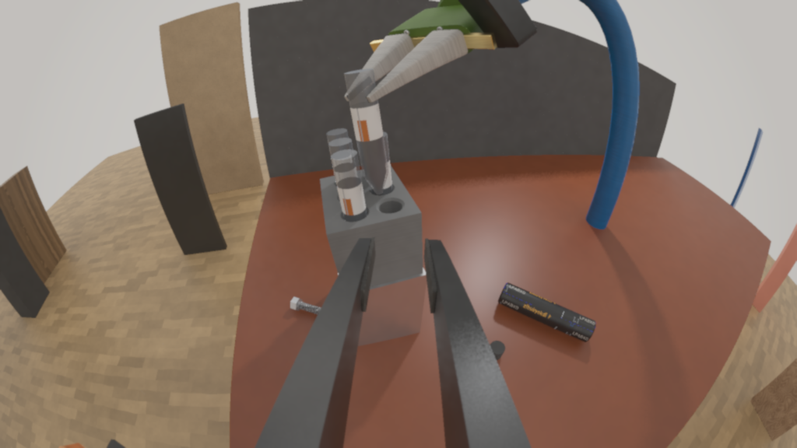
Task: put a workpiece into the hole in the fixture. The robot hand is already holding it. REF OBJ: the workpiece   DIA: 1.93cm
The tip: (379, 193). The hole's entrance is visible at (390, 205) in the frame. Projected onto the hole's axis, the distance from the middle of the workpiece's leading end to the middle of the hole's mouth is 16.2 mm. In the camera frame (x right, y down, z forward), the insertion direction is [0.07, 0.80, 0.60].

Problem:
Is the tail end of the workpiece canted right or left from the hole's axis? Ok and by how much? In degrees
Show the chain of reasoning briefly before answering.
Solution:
Tip at (379, 193)
50 mm back along its center line: (368, 133)
If it were straight, that would be at (371, 132)
The difference has a component of 3.0 px left
At about 1.42 px/mm, that's 3.0 / 1.42 = 2.1 mm
Its tail end leans asin(2.1 / 50) = 2° that way, so its tip points right
=> left, 2 degrees
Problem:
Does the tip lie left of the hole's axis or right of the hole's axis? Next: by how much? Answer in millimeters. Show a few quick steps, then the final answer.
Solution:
Tip at (379, 193), hole at (390, 205)
Gap along the axis ≈ 16.2 mm
Pushed straight in, it lands at (381, 210)
Its miss has a component of 9.4 px left
Scale that way ≈ 1.21 px/mm
Offset = 9.4 / 1.21 = 7.8 mm
=> left, 7.8 mm
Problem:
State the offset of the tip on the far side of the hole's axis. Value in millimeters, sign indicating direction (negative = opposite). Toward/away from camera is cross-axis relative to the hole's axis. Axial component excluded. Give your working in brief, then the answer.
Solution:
Tip at (379, 193), hole at (390, 205)
Gap along the axis ≈ 16.2 mm
Pushed straight in, it lands at (381, 210)
Its miss has a component of 3.8 px closer to the camera
Scale that way ≈ 0.66 px/mm
Offset = 3.8 / 0.66 = 5.8 mm
=> -5.8
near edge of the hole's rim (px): (391, 211)
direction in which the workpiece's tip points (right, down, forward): [0.11, 0.80, 0.59]
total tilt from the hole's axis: 2 degrees
